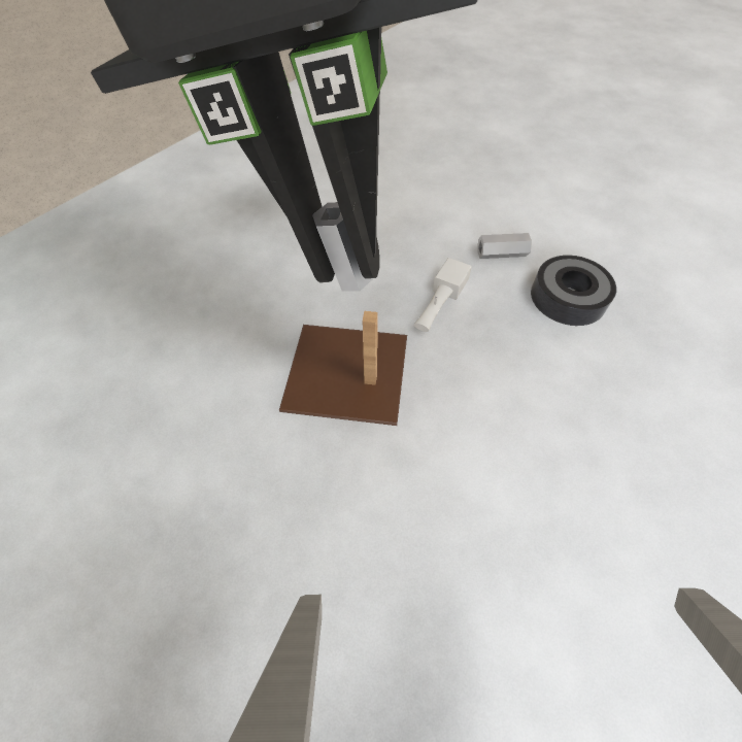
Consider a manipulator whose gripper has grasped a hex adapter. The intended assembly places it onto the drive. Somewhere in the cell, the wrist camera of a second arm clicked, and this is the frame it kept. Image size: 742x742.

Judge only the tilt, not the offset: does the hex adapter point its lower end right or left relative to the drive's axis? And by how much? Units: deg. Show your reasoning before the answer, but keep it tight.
Lower end at (355, 280)
30 mm back along its center line: (333, 218)
If it were straight, that would be at (352, 218)
The difference has a component of 19.3 px left
At about 2.79 px/mm, that's 19.3 / 2.79 = 6.9 mm
Its top leans asin(6.9 / 30) = 13° that way, so its lower end points right
=> Right, 13 deg
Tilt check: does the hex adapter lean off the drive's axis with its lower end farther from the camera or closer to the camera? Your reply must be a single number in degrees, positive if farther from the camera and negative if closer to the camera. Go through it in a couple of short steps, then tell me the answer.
Lower end at (355, 280)
30 mm back along its center line: (333, 218)
If it were straight, that would be at (352, 218)
The difference has a component of 2.7 px farther from the camera
At about 1.78 px/mm, that's 2.7 / 1.78 = 1.5 mm
Its top leans asin(1.5 / 30) = 3° that way, so its lower end points closer to the camera
=> -3
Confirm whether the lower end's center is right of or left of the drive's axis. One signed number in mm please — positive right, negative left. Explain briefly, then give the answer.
Lower end at (355, 280), drive at (370, 316)
Gap along the axis ≈ 22.0 mm
Pushed straight on, it lands at (356, 315)
Its miss has a component of 13.2 px left
Scale that way ≈ 2.21 px/mm
Offset = 13.2 / 2.21 = 6.0 mm
=> -6.0
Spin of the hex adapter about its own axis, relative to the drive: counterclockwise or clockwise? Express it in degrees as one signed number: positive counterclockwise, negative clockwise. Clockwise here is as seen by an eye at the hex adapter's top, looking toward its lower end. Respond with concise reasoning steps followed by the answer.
Across its lower end, its midline runs from (339, 280) to (371, 280)
Matched to the drive, that would run from (338, 281) to (372, 278)
So it's rolled about 7° clockwise
=> -7
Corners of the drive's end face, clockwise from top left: (364, 310), (378, 312), (376, 322), (362, 321)
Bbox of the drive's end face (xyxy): [362, 310, 378, 322]
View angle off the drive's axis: 41 deg
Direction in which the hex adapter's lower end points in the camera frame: [0.24, 0.58, 0.78]
